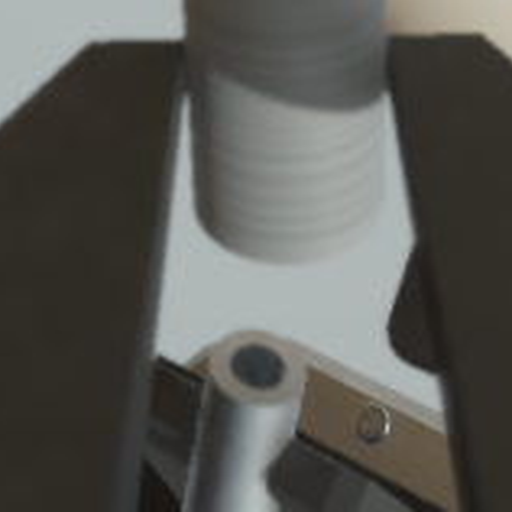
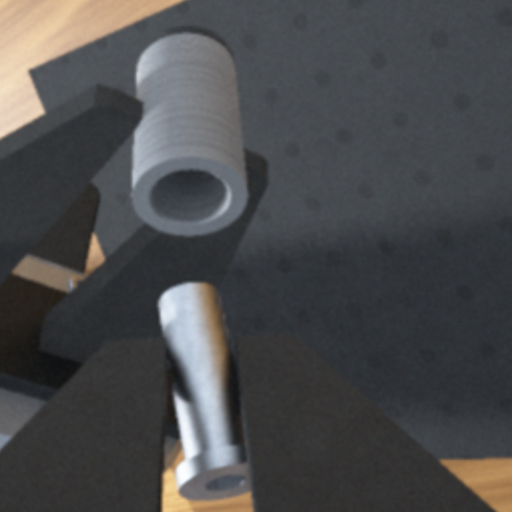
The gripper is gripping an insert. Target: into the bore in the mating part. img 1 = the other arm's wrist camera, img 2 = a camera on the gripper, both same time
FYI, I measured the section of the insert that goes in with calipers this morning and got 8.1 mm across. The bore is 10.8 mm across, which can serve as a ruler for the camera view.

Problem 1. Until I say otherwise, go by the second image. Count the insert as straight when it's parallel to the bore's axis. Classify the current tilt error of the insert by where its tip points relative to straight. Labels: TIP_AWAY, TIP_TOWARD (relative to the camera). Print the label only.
TIP_TOWARD
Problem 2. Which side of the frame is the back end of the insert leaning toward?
Right
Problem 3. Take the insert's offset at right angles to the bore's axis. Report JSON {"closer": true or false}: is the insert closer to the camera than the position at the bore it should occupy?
{"closer": false}
